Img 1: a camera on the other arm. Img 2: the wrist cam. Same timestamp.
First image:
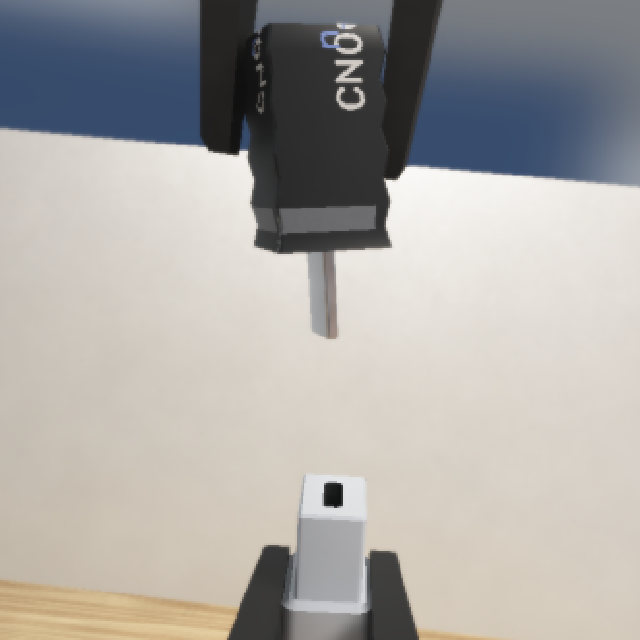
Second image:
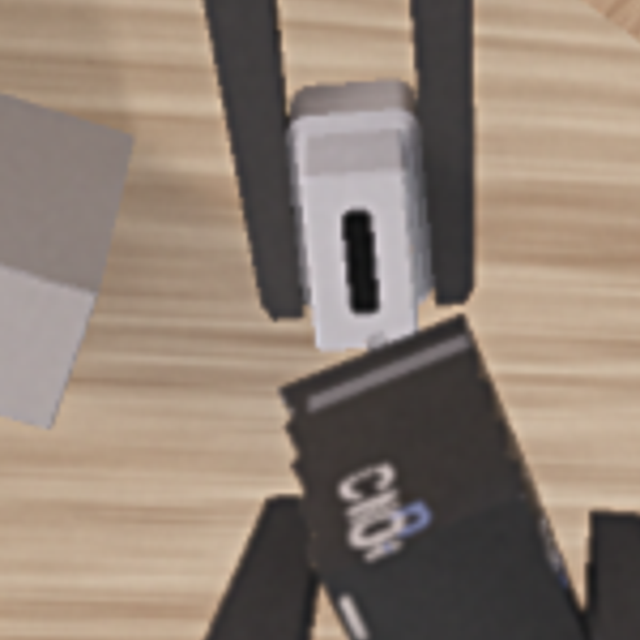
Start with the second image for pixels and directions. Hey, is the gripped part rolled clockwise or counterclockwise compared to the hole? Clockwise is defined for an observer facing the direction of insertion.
counterclockwise

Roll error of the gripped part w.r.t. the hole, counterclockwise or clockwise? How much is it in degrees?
counterclockwise, 16.6°

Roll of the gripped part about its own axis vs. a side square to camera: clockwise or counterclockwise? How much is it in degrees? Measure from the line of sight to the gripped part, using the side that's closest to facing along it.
counterclockwise, 6.8°

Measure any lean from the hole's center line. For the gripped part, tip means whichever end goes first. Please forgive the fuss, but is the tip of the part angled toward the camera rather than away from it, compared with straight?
Yes

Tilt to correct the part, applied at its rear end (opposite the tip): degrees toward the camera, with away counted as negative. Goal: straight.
2.6°

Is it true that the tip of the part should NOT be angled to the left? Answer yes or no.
yes

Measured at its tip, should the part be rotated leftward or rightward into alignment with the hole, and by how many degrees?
Rightward, 6.2°

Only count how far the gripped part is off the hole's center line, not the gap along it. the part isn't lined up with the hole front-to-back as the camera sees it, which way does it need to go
forward, toward the camera

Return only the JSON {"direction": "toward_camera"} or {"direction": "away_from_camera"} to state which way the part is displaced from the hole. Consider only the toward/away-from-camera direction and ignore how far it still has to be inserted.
{"direction": "away_from_camera"}

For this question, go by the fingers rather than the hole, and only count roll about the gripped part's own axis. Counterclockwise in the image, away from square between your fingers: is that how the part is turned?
Yes

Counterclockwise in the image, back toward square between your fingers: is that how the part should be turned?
No

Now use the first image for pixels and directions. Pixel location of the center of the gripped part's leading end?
(324, 334)

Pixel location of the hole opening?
(333, 494)

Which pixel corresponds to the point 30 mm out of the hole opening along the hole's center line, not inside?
(346, 272)

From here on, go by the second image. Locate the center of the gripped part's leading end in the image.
(393, 378)

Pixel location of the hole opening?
(360, 262)

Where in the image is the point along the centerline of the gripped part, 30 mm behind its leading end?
(451, 581)

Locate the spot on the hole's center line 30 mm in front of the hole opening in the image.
(361, 406)

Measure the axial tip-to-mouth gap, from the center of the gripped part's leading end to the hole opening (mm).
21.5 mm

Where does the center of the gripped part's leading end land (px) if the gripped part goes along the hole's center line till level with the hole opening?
(389, 278)

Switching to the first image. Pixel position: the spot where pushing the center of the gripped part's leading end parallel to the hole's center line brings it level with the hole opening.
(316, 489)
